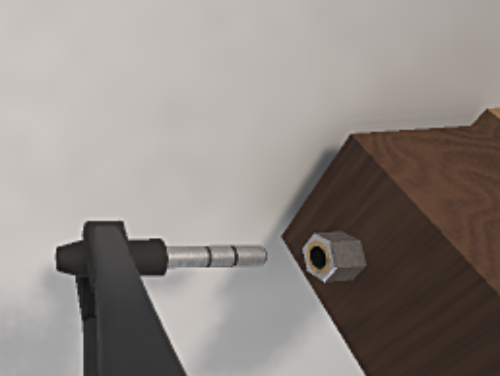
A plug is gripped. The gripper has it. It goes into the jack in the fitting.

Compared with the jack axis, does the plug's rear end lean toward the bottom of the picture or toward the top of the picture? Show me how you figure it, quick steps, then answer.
Leading end at [262, 255]
50 mm back along its center line: [93, 258]
If it were straight, that would be at [93, 266]
The difference has a component of 8.4 px toward the top of the picture
At about 3.43 px/mm, that's 8.4 / 3.43 = 2.4 mm
Its rear end leans asin(2.4 / 50) = 3° that way, so its leading end points toward the bottom of the picture
=> Up
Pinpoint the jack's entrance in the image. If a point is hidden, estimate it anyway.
[317, 257]
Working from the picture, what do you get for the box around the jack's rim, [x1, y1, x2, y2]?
[309, 245, 326, 269]
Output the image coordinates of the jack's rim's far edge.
[310, 257]
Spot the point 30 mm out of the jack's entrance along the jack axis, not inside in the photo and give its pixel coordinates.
[216, 264]
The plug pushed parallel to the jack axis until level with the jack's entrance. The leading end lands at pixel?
[315, 251]
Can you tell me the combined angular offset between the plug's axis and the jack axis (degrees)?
3°
